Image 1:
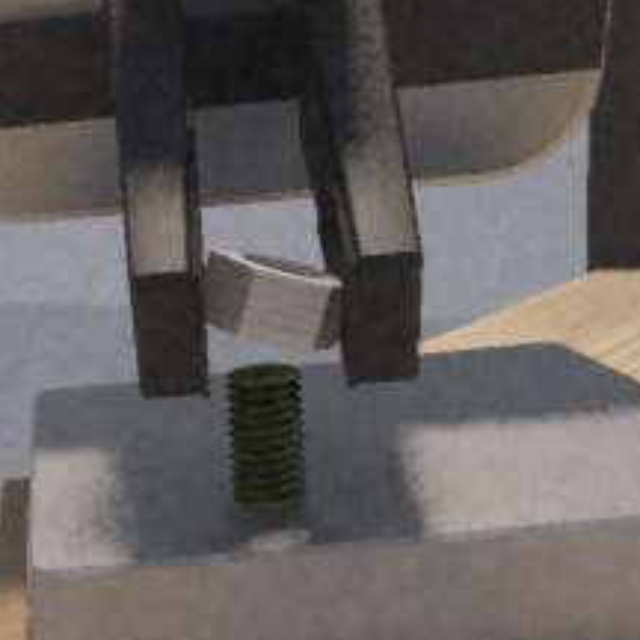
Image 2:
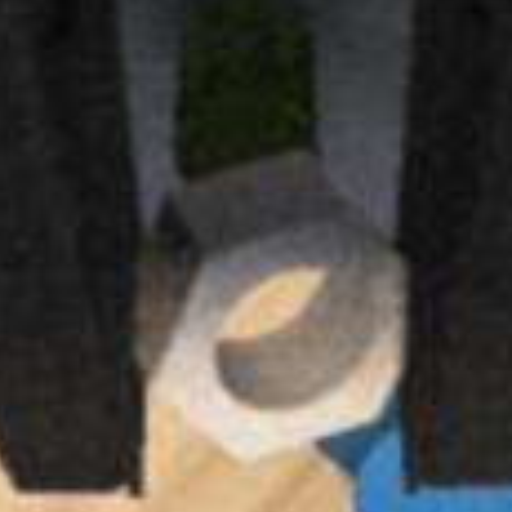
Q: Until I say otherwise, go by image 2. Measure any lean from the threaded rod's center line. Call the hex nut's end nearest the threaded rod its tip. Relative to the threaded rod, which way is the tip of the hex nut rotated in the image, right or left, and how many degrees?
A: Left, 19.0 degrees
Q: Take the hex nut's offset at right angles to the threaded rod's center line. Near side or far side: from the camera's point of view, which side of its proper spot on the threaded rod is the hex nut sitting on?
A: Far side
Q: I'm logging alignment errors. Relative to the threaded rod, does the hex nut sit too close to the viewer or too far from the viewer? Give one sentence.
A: It sits too far from the viewer.
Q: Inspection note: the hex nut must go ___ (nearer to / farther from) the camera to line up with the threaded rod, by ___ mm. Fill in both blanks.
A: Nearer to, 4 mm
